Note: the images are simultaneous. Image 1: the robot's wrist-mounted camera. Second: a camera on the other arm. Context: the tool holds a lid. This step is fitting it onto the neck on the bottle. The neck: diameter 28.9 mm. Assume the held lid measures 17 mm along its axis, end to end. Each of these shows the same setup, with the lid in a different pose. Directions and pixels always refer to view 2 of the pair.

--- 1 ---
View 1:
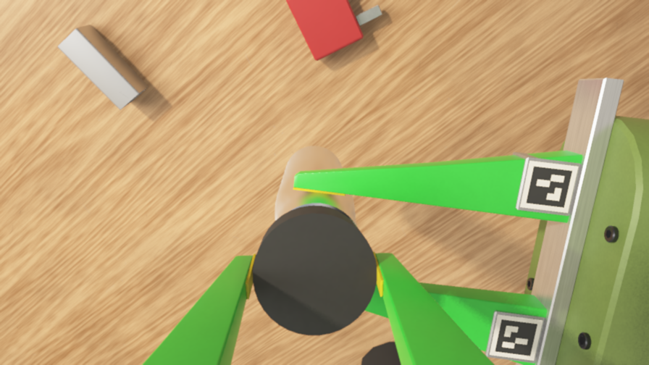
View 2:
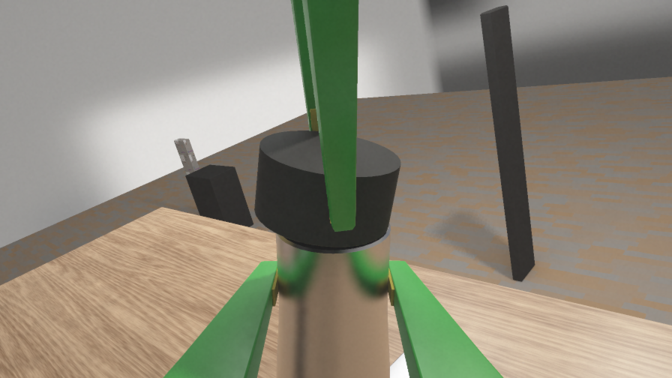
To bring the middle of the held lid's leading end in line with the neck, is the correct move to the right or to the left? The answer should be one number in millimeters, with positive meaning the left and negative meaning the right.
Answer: -3

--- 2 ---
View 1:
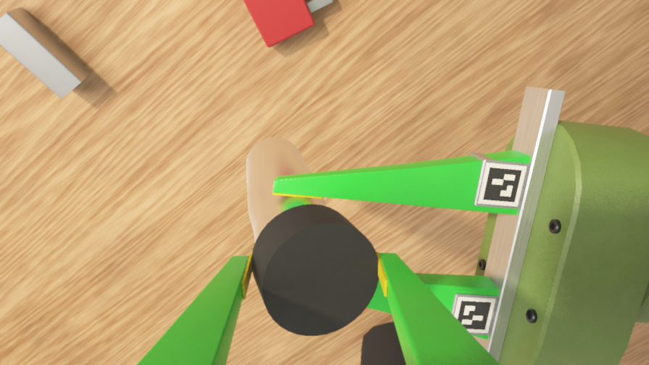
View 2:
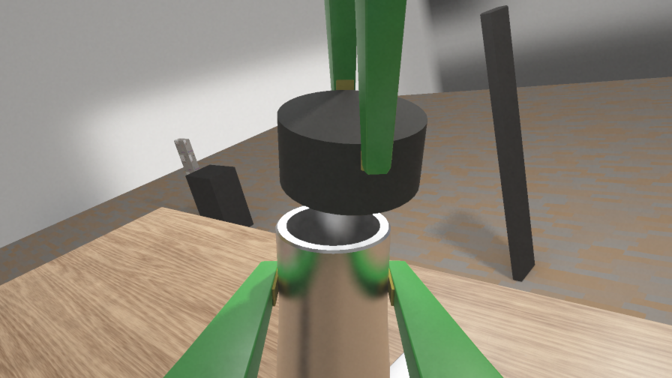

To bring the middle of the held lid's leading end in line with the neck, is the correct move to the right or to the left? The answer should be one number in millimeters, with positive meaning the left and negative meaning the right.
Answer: 4

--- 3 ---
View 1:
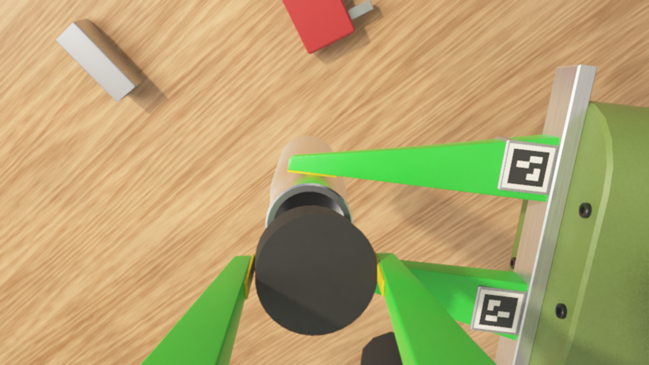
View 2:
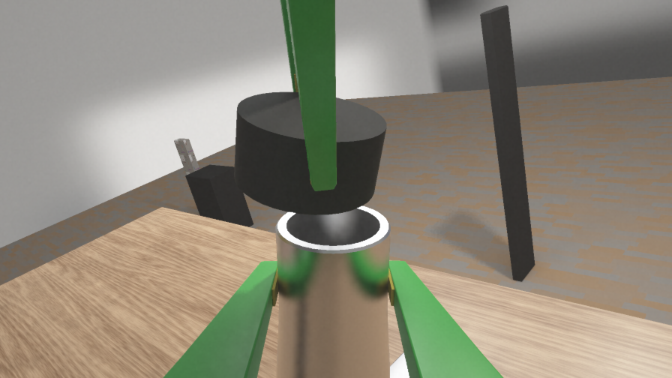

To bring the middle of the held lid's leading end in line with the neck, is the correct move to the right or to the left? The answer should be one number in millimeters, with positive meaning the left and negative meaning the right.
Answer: -7

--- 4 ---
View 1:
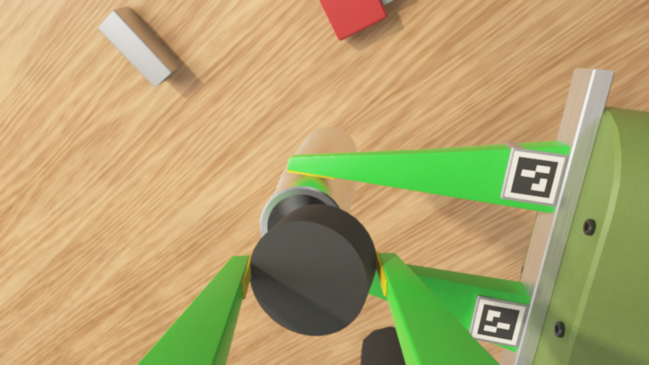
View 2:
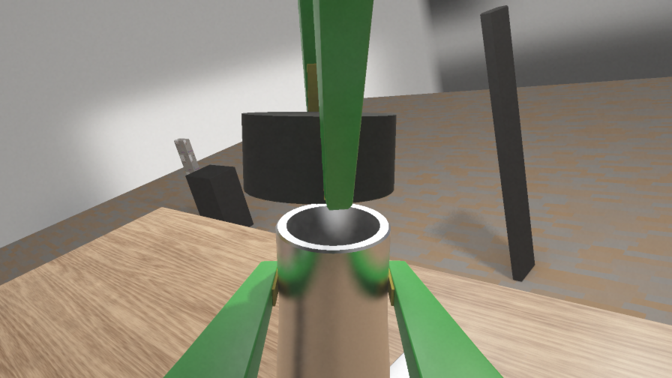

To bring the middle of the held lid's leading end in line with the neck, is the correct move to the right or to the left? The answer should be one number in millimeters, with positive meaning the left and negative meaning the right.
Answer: -3
